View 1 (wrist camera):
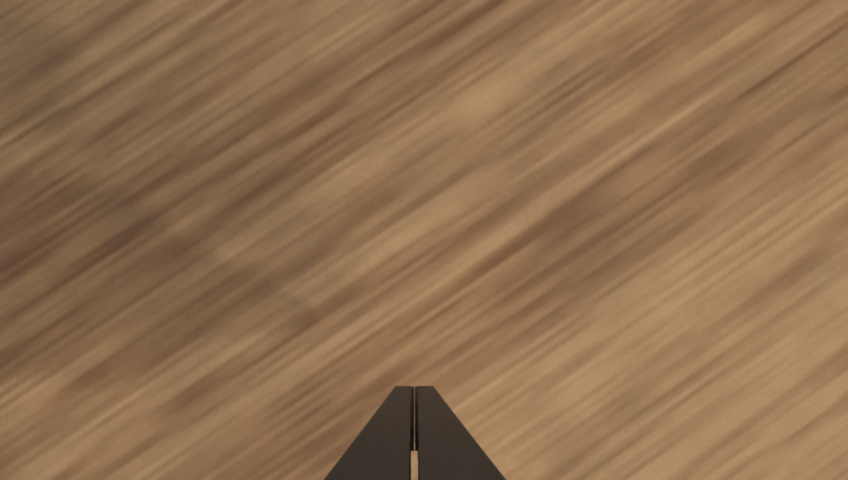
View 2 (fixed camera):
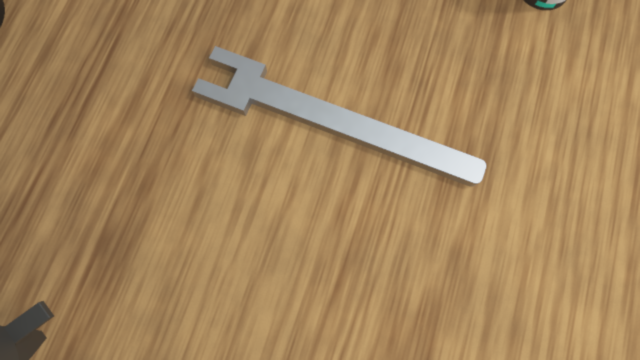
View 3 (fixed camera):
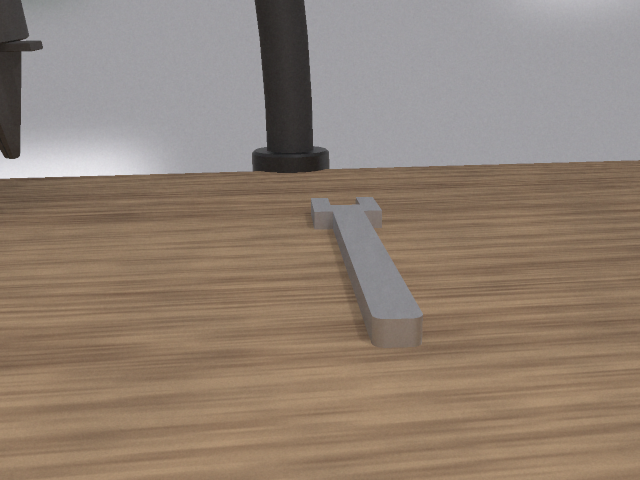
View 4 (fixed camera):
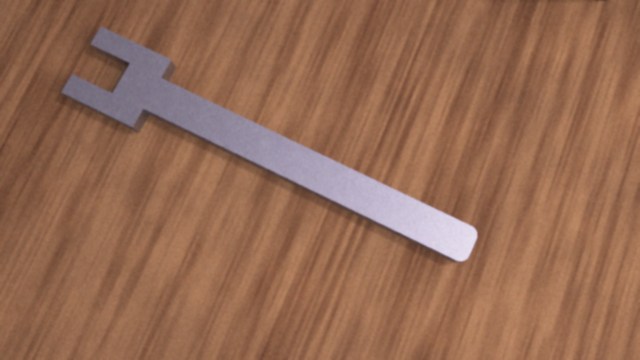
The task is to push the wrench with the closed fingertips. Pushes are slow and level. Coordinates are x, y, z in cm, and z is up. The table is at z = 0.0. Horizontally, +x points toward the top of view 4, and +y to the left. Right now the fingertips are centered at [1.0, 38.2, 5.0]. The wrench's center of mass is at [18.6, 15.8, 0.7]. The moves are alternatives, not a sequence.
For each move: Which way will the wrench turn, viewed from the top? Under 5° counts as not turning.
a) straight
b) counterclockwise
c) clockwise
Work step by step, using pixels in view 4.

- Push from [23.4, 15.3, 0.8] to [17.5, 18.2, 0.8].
Center of mass: [253, 144]
Path: [262, 72] to [215, 160]
Looking along the push, its line passes 1.7 cm right of the center of mass.
Pushing on the right turns it counterclockwise.
Answer: b

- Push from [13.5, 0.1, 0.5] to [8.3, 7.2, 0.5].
Center of mass: [253, 144]
Path: [503, 223] to [392, 309]
Looking along the push, its line passes 13.5 cm left of the center of mass.
Pushing on the left turns it clockwise.
Answer: c

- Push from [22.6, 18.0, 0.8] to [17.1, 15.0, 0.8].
Center of mass: [253, 144]
Path: [220, 84] to [266, 166]
The line of the push goes through the center of mass.
That leaves almost no lever to turn it.
Answer: a

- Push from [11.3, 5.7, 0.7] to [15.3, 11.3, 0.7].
Center of mass: [253, 144]
Path: [415, 259] to [324, 195]
The line of the push goes through the center of mass.
That leaves almost no lever to turn it.
Answer: a

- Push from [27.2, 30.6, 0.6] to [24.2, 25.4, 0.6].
Center of mass: [253, 144]
Path: [36, 20] to [110, 62]
The line of the push goes through the center of mass.
That leaves almost no lever to turn it.
Answer: a
